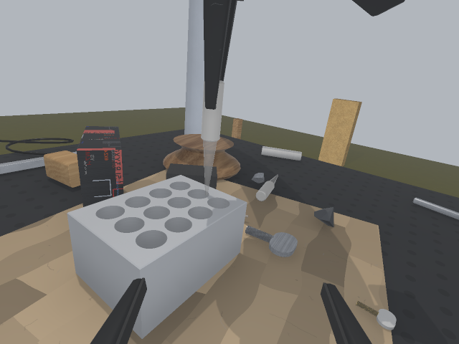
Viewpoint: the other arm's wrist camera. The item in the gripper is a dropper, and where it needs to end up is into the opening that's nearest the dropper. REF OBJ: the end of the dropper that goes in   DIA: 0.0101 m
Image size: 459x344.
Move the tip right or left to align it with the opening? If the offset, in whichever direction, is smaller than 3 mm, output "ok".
Left

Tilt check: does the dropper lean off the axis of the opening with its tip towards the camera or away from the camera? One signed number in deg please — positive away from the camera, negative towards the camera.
4

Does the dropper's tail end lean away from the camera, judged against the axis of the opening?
No

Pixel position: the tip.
(206, 194)

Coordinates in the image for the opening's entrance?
(198, 193)

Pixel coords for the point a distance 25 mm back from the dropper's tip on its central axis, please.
(208, 165)

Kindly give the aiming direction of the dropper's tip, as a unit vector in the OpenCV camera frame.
[-0.10, 0.90, 0.42]

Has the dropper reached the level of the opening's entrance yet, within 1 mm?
Yes

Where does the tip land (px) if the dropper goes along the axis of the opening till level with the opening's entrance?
(206, 194)

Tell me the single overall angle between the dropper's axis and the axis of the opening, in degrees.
4
